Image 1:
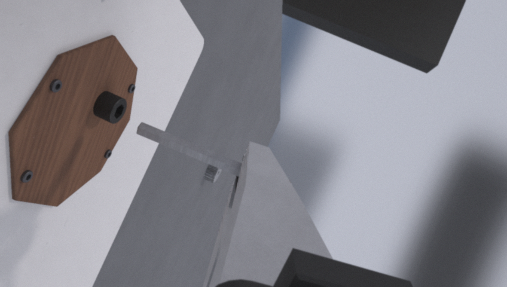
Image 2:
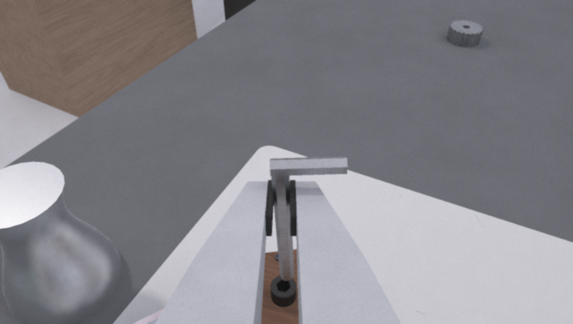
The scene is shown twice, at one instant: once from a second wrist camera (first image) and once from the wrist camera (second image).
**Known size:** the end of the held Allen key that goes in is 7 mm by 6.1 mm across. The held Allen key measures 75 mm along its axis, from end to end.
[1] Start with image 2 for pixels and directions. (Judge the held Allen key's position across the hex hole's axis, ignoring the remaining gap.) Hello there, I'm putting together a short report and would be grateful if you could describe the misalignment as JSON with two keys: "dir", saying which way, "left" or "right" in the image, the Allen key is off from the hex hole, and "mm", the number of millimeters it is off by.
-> {"dir": "right", "mm": 2}

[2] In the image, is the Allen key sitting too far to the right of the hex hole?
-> Yes

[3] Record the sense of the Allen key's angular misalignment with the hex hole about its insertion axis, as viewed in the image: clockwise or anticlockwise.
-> anticlockwise

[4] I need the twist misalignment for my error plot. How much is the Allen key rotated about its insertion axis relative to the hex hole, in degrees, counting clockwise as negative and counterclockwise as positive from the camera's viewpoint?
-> 14°

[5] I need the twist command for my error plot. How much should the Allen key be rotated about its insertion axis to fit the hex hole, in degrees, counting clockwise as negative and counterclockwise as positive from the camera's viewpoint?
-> -14°

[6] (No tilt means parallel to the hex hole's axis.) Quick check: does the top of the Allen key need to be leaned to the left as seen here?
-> No.

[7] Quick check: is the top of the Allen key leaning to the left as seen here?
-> Yes.

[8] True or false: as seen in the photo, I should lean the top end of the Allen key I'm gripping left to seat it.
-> False

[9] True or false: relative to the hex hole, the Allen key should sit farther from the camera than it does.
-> True
